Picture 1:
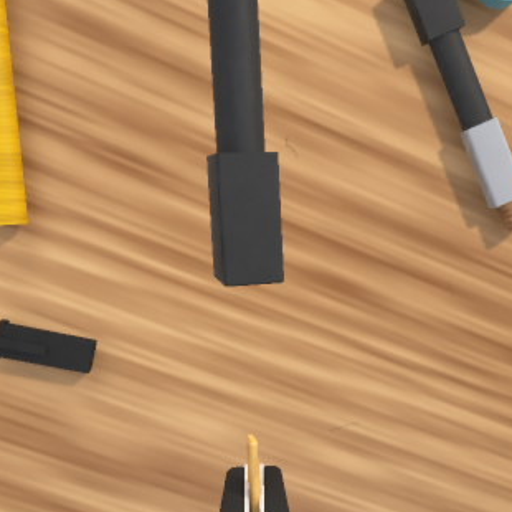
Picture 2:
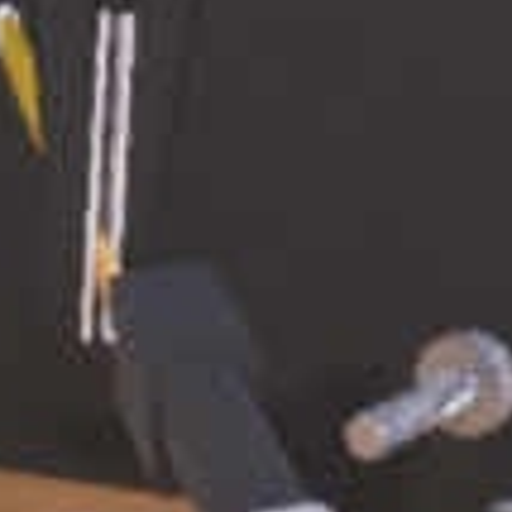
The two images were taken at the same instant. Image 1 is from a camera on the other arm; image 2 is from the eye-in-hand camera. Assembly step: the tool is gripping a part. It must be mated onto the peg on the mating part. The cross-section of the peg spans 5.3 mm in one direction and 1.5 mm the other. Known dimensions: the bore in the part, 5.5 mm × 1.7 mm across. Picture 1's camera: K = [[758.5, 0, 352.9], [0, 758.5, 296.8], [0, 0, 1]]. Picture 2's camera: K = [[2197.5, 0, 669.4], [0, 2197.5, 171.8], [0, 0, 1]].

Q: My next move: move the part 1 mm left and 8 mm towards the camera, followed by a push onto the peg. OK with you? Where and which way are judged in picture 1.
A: Not yet. That move goes the wrong way. Move the part 1 mm left and 8 mm away from the camera. Then slide it straight on.
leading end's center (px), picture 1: (247, 280)
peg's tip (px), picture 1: (251, 438)
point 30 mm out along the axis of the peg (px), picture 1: (243, 270)
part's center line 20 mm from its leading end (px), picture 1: (241, 155)
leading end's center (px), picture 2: (164, 333)
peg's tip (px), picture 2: (117, 295)
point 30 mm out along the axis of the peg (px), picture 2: (165, 411)
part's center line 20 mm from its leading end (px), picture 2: (206, 418)
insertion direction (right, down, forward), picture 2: [-0.37, -0.31, 0.87]
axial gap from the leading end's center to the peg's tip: 29 mm
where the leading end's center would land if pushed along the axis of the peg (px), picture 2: (116, 227)
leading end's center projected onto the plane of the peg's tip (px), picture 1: (255, 452)

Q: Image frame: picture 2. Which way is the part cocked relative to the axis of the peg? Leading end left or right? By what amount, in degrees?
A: 1 degree left

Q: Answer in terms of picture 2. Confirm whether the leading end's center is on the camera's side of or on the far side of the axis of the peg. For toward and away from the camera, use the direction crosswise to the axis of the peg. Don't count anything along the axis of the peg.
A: camera's side

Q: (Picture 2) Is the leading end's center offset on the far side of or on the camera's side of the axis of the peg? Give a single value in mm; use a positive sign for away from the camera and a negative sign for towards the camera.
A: -7
